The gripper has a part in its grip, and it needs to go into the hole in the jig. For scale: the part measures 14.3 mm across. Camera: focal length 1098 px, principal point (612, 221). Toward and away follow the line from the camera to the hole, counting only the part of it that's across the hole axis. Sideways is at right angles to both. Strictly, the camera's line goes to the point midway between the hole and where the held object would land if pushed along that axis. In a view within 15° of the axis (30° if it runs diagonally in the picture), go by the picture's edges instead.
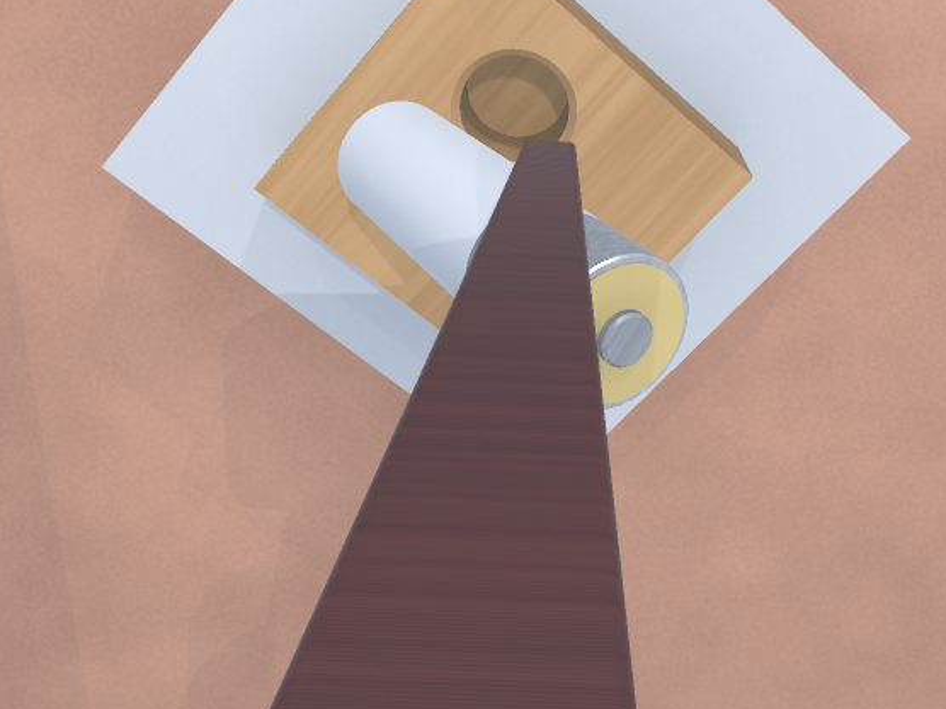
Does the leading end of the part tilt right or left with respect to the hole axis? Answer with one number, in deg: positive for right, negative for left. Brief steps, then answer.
Leading end at (395, 158)
50 mm back along its center line: (620, 335)
If it were straight, that would be at (298, 355)
The difference has a component of 302.3 px right
At about 12.59 px/mm, that's 302.3 / 12.59 = 24.0 mm
Its tail end leans asin(24.0 / 50) = 29° that way, so its leading end points left
Answer: -29

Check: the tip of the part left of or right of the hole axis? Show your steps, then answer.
Leading end at (395, 158), hole at (514, 111)
Gap along the axis ≈ 20.3 mm
Pushed straight in, it lands at (417, 114)
Its miss has a component of 91.1 px left
Scale that way ≈ 7.44 px/mm
Offset = 91.1 / 7.44 = 12.2 mm
Answer: Left

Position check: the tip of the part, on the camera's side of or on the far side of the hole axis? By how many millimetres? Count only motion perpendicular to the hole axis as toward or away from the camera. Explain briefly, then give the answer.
Leading end at (395, 158), hole at (514, 111)
Gap along the axis ≈ 20.3 mm
Pushed straight in, it lands at (417, 114)
Its miss has a component of 34.0 px away from the camera
Scale that way ≈ 7.07 px/mm
Offset = 34.0 / 7.07 = 4.8 mm
Answer: 4.8 mm to the far side

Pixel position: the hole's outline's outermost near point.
(531, 60)

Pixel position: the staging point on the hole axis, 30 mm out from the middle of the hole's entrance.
(501, 181)
